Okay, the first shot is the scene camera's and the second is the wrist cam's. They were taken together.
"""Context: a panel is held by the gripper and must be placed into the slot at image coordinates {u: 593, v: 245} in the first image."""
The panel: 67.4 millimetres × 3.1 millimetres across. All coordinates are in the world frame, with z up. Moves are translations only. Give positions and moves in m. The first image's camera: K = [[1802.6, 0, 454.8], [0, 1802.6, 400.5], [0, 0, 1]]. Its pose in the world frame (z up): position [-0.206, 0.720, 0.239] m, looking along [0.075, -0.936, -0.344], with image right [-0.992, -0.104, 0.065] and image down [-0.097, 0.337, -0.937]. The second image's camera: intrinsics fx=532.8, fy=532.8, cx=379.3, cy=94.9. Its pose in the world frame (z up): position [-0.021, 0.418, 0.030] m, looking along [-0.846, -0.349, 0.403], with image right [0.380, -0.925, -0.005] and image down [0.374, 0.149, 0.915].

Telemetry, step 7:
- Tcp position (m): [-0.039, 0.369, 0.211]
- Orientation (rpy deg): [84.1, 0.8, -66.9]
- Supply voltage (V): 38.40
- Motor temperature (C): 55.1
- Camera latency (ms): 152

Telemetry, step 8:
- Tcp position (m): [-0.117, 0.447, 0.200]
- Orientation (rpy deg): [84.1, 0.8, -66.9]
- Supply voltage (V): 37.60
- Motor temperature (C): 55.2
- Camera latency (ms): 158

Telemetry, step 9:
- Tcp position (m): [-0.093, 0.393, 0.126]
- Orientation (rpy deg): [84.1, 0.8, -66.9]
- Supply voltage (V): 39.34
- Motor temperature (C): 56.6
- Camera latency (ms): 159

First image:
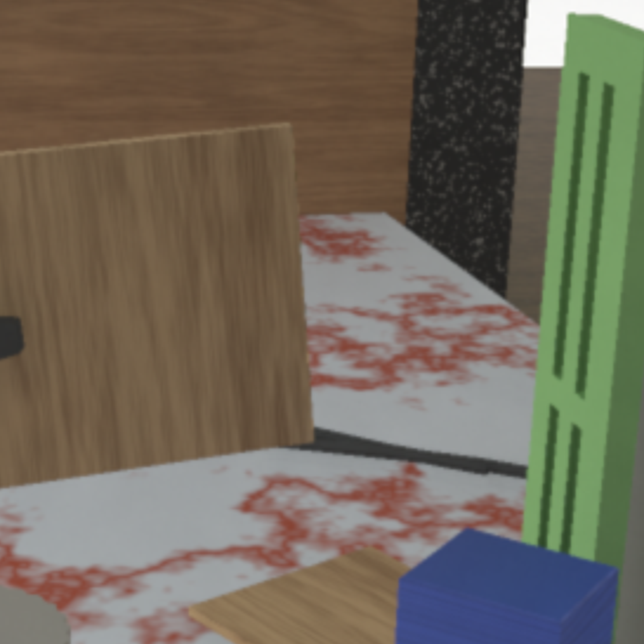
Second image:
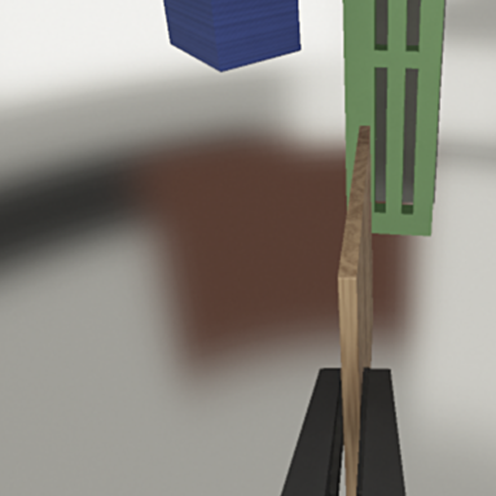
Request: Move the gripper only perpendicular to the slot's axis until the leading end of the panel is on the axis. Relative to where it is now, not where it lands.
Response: [-0.001, 0.001, 0.007]
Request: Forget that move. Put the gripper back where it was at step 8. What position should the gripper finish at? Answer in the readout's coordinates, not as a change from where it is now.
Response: [-0.117, 0.447, 0.200]
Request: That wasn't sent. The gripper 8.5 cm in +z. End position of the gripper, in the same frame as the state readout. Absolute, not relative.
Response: [-0.093, 0.393, 0.211]
